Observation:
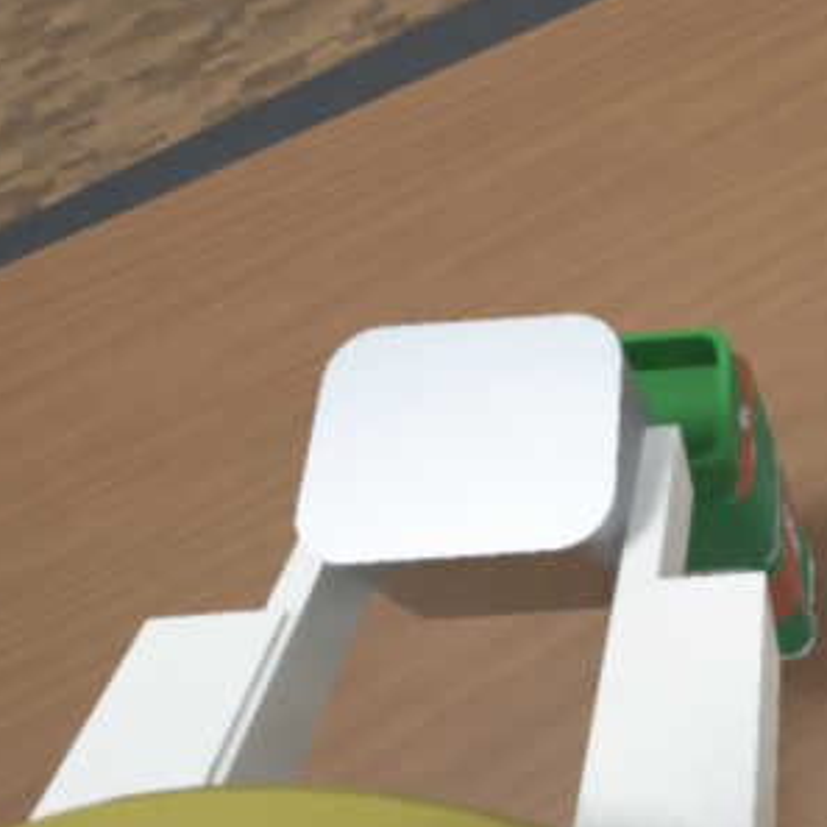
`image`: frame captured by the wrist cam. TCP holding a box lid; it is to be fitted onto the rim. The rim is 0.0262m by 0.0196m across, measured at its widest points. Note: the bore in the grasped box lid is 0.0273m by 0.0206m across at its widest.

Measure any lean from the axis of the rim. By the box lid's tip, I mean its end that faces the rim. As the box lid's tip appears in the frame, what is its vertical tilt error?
Tip tilted up
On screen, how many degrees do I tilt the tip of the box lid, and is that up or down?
2.1°, down
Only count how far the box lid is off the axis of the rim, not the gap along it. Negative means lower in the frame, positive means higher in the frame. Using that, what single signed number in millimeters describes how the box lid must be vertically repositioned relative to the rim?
+14.7 mm
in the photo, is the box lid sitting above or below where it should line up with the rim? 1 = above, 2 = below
2
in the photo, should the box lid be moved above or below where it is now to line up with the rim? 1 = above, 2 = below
1
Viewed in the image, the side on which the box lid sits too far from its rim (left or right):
Left
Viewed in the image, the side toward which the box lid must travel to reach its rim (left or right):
Right
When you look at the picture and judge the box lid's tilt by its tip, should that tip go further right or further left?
The tip should go further right.
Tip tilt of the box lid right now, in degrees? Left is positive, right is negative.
+2.0°
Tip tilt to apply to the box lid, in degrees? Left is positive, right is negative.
-2.0°
